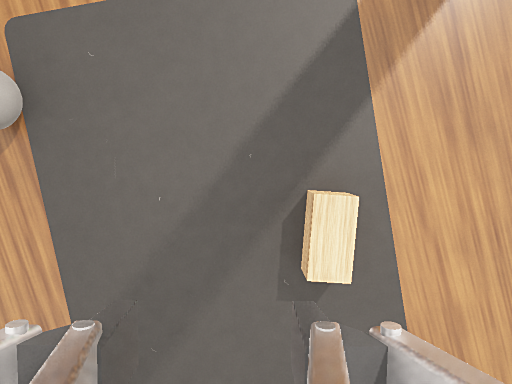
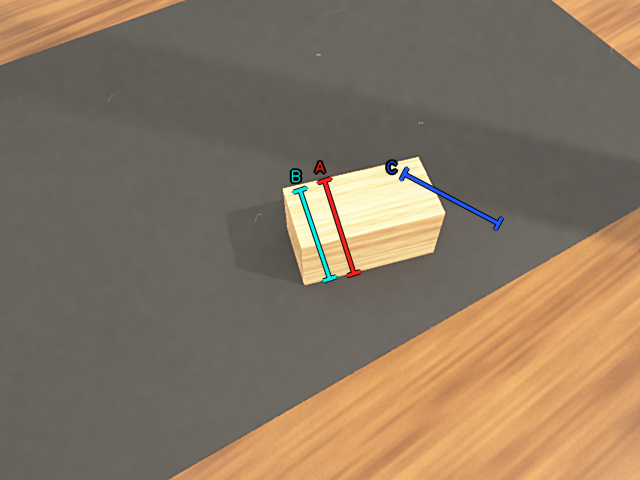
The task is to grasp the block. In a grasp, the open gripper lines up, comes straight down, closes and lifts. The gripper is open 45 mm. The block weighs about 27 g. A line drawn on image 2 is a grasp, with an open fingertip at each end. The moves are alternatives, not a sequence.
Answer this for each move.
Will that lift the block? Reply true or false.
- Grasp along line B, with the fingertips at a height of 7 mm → true
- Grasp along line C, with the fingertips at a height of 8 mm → false
